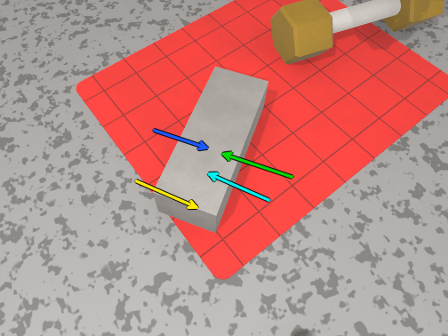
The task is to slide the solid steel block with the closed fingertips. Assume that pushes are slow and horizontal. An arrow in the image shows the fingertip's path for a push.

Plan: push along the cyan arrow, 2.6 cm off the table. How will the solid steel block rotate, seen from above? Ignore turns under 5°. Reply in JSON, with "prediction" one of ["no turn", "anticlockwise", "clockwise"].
{"prediction": "clockwise"}
